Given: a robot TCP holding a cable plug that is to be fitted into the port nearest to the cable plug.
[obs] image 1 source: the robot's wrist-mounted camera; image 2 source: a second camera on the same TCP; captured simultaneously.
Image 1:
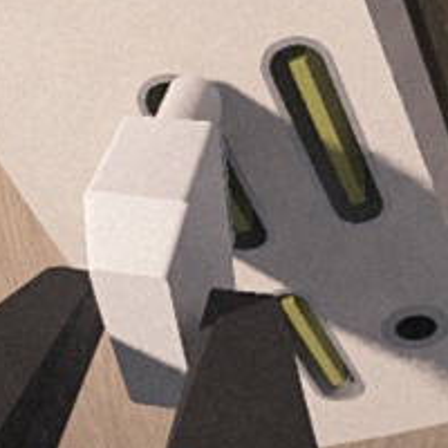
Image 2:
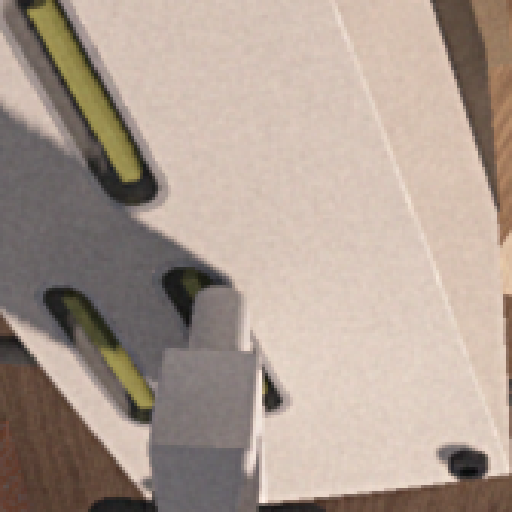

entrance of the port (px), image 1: [208, 173]
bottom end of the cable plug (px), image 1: [203, 169]
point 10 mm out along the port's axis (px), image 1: [198, 220]
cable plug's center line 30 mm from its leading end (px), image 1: [148, 339]
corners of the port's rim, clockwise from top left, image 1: [136, 90], [185, 76], [274, 243], [230, 253]
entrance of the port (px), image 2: [224, 345]
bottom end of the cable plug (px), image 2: [226, 362]
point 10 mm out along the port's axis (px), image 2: [213, 404]
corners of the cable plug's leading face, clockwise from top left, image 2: [193, 284], [248, 286], [255, 428], [208, 426]
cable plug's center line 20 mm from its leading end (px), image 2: [213, 487]
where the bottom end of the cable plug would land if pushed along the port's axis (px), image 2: [228, 353]
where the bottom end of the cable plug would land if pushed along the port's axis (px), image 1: [205, 162]

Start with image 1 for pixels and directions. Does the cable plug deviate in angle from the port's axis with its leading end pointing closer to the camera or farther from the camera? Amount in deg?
closer, 1°

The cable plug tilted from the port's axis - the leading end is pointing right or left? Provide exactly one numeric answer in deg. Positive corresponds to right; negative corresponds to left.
3

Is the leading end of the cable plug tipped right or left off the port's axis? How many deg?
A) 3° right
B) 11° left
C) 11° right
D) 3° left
A

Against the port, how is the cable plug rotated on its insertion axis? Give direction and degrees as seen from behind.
Clockwise 20°

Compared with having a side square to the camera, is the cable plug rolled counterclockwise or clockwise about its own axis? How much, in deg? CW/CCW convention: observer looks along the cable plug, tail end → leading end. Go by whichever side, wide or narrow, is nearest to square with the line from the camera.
counterclockwise, 19°

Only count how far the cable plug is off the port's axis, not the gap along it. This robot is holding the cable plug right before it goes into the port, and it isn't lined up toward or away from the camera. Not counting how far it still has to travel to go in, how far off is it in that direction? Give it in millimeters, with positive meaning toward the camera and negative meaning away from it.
+1.6 mm

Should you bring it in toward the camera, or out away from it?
Out away from it
